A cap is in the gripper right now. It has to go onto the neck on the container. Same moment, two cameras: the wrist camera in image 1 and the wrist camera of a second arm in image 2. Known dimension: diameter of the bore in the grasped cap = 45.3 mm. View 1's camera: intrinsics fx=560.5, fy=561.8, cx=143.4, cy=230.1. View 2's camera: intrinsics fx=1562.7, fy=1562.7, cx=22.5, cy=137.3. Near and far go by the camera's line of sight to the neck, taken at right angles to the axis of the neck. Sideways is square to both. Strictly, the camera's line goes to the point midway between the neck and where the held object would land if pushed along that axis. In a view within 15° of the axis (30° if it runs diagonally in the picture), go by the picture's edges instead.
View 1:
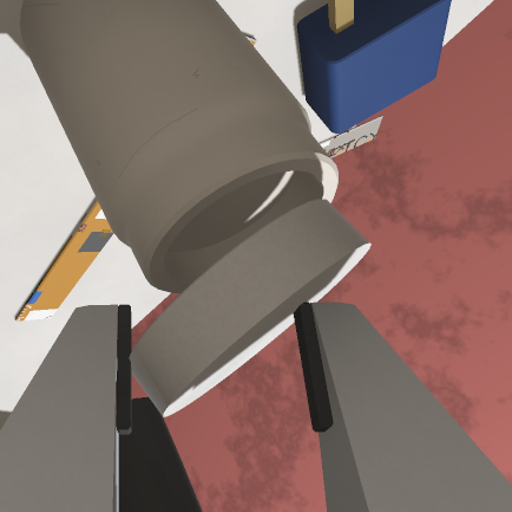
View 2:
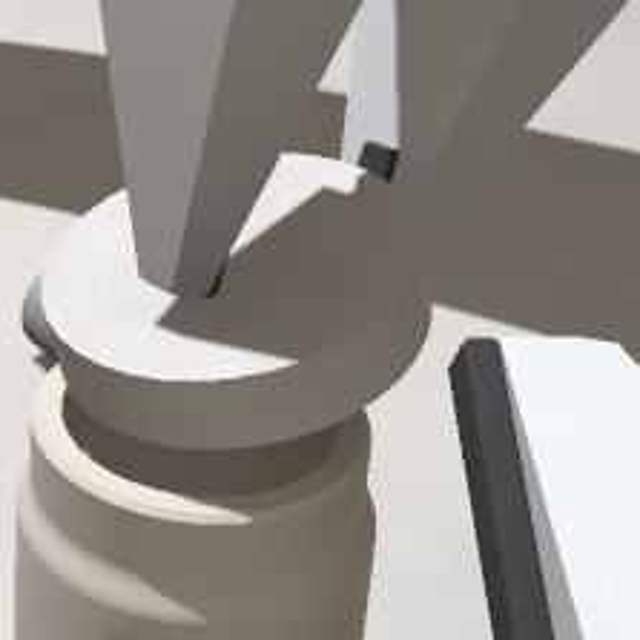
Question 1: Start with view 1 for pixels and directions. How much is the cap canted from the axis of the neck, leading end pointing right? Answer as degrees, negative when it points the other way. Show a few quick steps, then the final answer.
Leading end at [229, 288]
10 mm back along its center line: [263, 328]
If it were straight, that would be at [255, 332]
The difference has a component of 9.4 px right
At about 5.35 px/mm, that's 9.4 / 5.35 = 1.8 mm
Its back end leans asin(1.8 / 10) = 10° that way, so its leading end points left
So: -10
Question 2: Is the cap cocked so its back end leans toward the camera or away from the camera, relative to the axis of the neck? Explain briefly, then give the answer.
Leading end at [229, 288]
10 mm back along its center line: [263, 328]
If it were straight, that would be at [255, 332]
The difference has a component of 2.8 px away from the camera
At about 1.51 px/mm, that's 2.8 / 1.51 = 1.9 mm
Its back end leans asin(1.9 / 10) = 11° that way, so its leading end points toward the camera
So: away
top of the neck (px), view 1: [244, 233]
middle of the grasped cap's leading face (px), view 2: [240, 322]
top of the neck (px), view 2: [200, 410]
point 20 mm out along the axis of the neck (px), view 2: [208, 278]
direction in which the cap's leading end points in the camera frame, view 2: [0.23, 0.85, 0.48]
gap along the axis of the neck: 9.6 mm
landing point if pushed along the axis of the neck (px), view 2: [236, 383]
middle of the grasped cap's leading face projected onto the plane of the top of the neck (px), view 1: [207, 249]
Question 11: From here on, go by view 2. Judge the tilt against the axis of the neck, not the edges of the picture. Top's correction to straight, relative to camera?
7° away from the camera.
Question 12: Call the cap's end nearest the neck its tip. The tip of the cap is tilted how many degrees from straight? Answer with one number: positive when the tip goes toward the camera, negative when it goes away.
-7°
